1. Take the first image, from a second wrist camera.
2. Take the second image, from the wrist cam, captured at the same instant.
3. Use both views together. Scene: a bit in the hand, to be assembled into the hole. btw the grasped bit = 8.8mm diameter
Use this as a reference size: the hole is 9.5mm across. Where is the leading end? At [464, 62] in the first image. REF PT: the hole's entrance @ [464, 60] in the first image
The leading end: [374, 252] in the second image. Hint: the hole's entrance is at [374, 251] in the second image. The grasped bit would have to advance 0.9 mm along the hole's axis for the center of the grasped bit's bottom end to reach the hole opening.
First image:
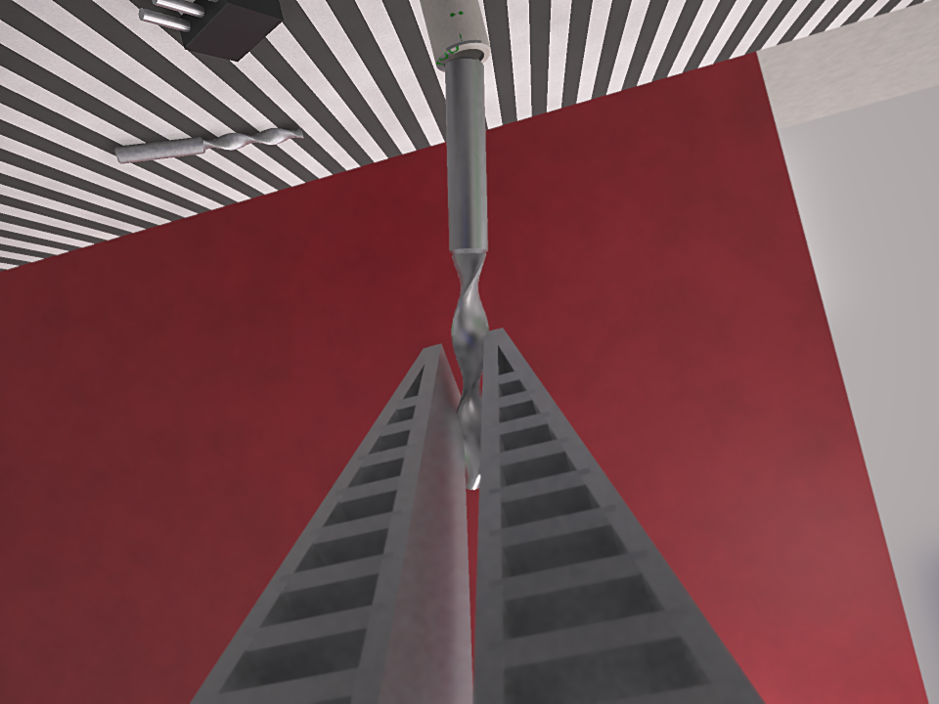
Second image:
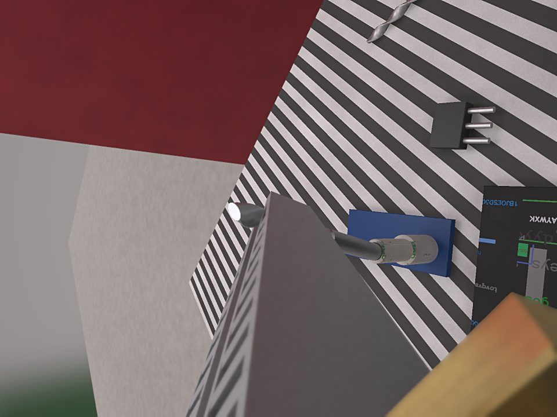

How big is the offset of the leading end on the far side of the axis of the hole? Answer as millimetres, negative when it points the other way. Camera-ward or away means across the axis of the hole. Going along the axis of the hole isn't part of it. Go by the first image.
-1
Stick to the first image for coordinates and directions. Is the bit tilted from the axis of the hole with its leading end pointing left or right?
Right
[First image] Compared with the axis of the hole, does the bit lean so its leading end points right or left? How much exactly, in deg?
Right, 13°
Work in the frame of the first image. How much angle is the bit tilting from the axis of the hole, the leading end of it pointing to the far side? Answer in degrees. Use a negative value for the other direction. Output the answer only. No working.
-1
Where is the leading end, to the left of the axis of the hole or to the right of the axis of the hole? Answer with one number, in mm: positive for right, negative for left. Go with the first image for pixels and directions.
0
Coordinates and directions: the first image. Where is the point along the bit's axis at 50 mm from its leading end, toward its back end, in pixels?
[469, 286]
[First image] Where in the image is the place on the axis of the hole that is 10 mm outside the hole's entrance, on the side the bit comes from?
[475, 102]
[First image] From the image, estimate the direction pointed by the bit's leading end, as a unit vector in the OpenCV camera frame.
[-0.02, -1.00, -0.03]
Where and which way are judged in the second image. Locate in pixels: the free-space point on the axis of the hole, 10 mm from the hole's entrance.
[362, 251]
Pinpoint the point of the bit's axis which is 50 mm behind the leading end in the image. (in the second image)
[315, 234]
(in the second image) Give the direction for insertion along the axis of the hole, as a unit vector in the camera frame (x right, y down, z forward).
[0.78, 0.04, 0.62]
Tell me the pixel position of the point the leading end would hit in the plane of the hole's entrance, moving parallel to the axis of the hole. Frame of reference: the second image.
[375, 252]
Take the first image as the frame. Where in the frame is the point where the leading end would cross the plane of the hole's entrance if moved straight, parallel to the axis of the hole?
[463, 58]
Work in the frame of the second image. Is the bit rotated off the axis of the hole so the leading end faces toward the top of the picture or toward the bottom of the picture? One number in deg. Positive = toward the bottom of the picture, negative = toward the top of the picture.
10
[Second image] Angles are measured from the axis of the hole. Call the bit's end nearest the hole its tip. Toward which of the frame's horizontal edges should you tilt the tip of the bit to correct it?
Toward the top edge
